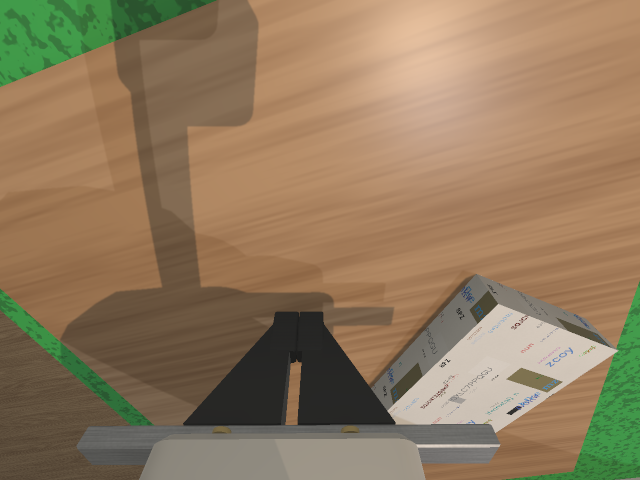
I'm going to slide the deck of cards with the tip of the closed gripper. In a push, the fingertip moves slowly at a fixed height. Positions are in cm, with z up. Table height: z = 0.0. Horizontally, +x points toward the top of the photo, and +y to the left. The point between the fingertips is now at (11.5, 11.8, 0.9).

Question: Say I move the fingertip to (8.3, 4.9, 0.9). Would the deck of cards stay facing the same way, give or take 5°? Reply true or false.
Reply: true

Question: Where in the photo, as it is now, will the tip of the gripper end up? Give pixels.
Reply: (443, 364)

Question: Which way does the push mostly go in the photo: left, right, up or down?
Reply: right

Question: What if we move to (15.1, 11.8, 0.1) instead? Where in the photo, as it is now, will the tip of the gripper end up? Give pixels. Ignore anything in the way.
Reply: (297, 235)
